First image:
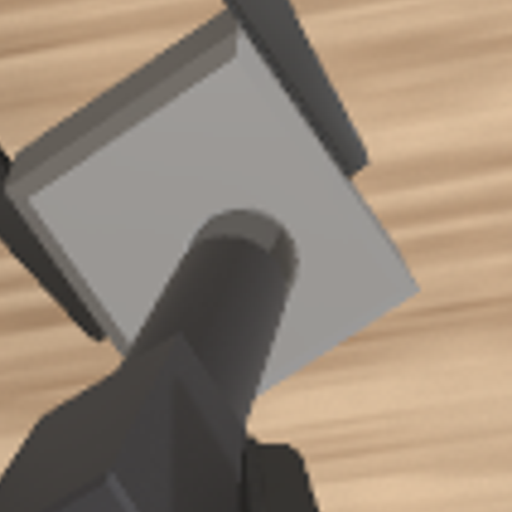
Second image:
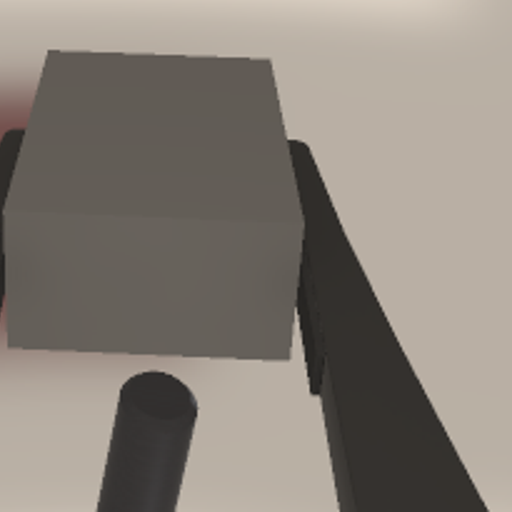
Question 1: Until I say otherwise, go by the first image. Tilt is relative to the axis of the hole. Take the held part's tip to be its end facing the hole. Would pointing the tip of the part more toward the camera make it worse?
No
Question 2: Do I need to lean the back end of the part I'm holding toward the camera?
No.
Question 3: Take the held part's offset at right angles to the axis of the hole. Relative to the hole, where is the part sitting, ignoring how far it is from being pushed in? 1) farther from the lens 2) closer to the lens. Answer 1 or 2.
2
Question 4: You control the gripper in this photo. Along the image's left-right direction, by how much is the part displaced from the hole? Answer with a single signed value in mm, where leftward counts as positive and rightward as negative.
+1.5 mm
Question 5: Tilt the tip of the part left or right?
Left
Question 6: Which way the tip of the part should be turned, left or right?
It should be turned to the left.
